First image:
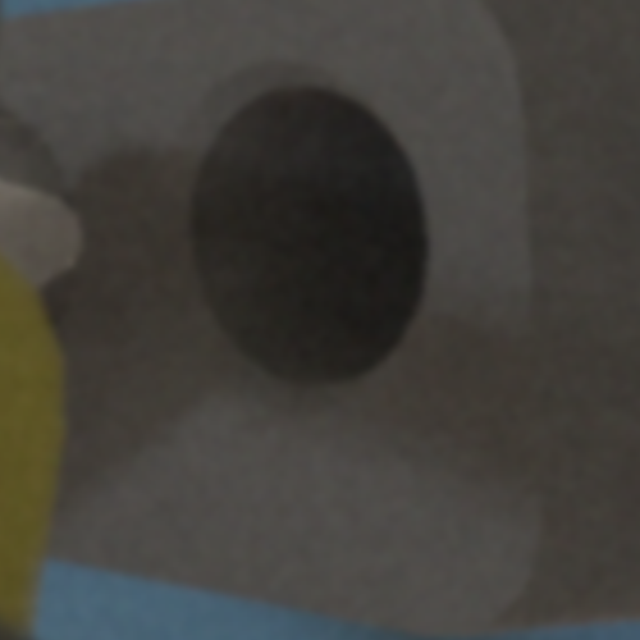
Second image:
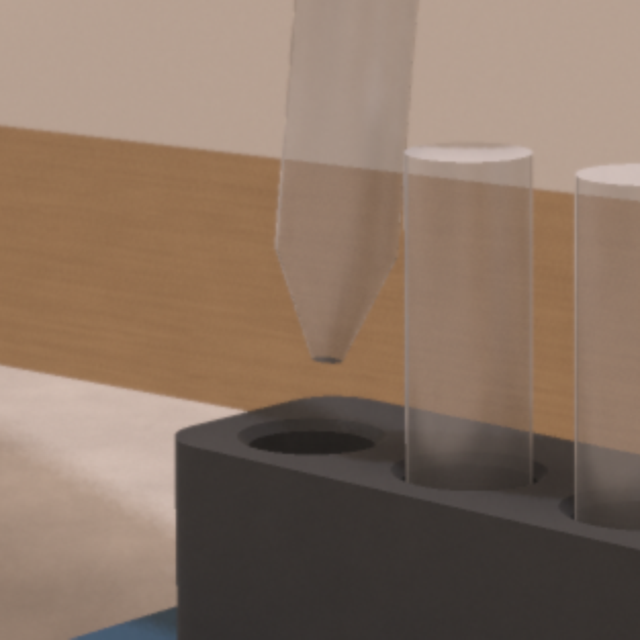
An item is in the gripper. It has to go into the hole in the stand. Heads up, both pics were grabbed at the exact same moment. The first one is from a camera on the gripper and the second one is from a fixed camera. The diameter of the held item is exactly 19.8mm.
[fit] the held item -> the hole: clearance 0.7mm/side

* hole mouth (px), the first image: (280,237)
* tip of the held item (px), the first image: (57,232)
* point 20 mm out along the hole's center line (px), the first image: (13,252)
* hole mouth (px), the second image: (311,436)
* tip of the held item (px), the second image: (327,360)
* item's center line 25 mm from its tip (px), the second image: (339,207)
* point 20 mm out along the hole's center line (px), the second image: (311,315)
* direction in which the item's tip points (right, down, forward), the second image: [-0.07, 0.99, 0.11]
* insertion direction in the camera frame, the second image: [0.02, 0.99, 0.12]
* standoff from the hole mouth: 13.5 mm
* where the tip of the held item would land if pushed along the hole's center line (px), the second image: (327,441)
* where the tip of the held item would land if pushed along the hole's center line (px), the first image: (231,222)
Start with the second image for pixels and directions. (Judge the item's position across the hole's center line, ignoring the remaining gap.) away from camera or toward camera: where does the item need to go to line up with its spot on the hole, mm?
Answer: away from camera, 3.7 mm
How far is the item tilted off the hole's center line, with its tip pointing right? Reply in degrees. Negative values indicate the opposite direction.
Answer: -5
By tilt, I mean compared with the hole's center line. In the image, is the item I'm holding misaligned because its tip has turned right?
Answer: No
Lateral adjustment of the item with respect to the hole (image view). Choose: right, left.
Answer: Left
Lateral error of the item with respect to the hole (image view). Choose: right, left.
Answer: Right
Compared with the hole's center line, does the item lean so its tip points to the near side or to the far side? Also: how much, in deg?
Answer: 1 deg to the near side
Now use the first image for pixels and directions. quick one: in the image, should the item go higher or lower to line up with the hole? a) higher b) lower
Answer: b
